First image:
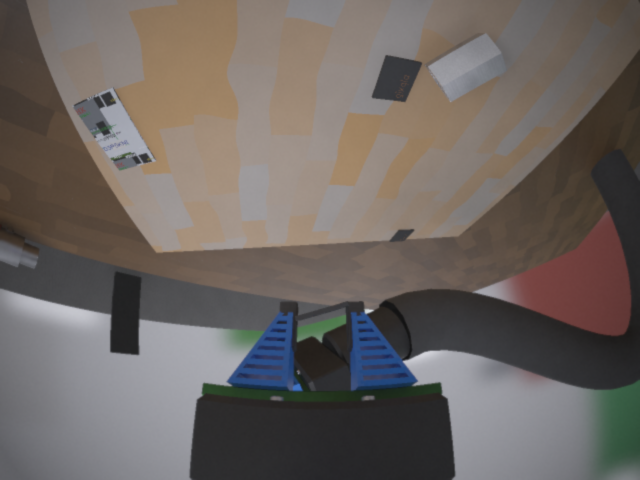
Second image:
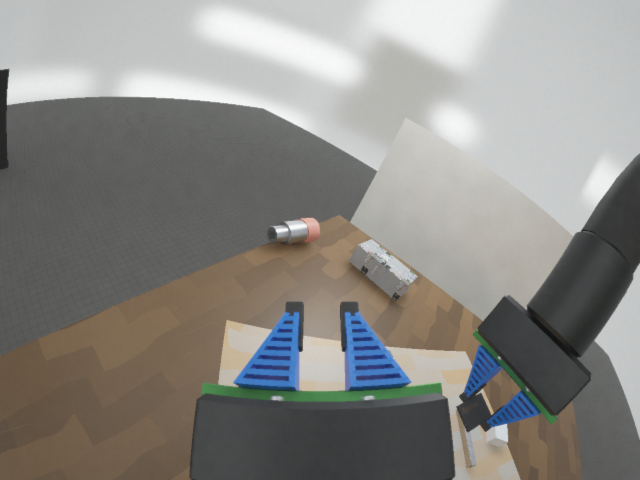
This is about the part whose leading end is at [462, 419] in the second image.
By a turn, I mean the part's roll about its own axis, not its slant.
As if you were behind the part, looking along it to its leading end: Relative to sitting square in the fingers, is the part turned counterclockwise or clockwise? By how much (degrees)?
16° counterclockwise
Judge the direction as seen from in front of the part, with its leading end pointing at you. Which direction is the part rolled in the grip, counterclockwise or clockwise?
clockwise
